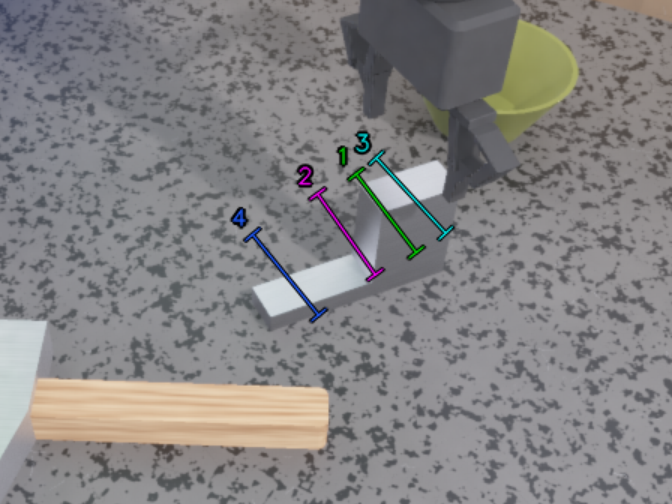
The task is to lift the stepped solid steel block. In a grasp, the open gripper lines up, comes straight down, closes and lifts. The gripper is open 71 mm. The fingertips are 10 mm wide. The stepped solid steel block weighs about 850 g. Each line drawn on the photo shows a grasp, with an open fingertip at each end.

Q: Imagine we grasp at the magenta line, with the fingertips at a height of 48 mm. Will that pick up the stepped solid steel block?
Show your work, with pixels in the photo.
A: Open fingertips: [317, 193] and [375, 274]
Way in: clear.
Between the pads: nothing. They close 9 mm to the side of it.
Answer: No.
